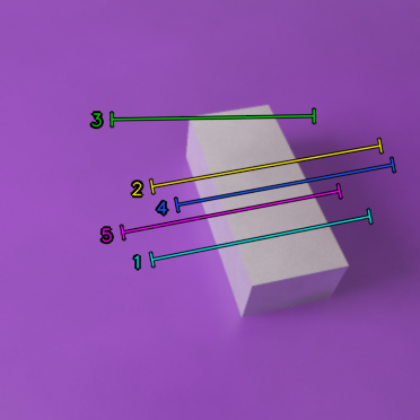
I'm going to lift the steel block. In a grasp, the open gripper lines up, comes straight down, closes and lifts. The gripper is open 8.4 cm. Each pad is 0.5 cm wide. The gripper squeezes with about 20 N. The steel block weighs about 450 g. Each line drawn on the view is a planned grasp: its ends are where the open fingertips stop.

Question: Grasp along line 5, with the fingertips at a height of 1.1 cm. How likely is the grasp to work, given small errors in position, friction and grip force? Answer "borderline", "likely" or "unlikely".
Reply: likely
